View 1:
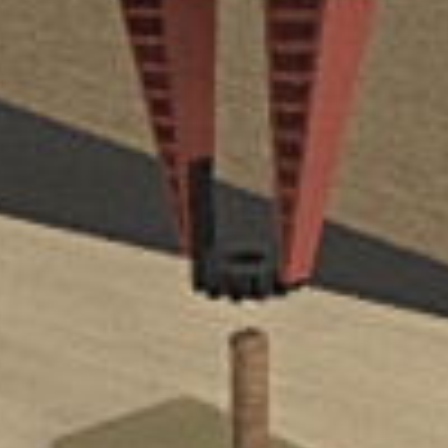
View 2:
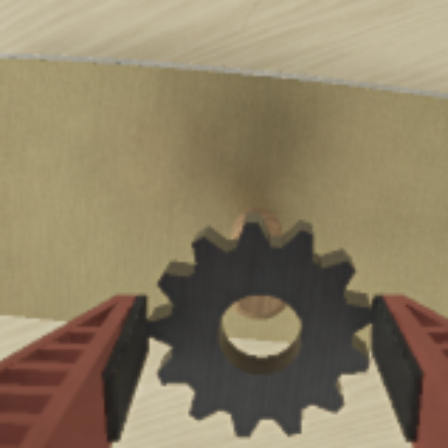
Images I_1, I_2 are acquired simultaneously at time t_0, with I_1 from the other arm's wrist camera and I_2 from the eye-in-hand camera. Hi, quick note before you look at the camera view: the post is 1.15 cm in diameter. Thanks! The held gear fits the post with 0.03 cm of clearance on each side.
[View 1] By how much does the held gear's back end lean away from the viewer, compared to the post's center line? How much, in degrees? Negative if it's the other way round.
-2
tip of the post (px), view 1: [248, 332]
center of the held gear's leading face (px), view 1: [246, 284]
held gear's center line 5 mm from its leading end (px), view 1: [246, 267]
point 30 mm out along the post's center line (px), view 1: [245, 235]
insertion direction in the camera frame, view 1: [0.05, 0.92, 0.40]
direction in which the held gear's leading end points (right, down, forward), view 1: [0.03, 0.90, 0.44]
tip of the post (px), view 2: [259, 291]
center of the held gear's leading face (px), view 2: [261, 319]
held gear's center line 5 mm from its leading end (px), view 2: [260, 329]
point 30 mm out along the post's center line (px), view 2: [261, 353]
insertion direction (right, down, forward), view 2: [0.00, -0.29, 0.96]
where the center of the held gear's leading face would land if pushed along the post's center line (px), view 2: [260, 291]
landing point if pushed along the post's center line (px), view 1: [247, 332]
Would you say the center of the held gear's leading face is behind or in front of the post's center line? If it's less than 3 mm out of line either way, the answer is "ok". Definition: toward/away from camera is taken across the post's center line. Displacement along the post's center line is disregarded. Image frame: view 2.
ok
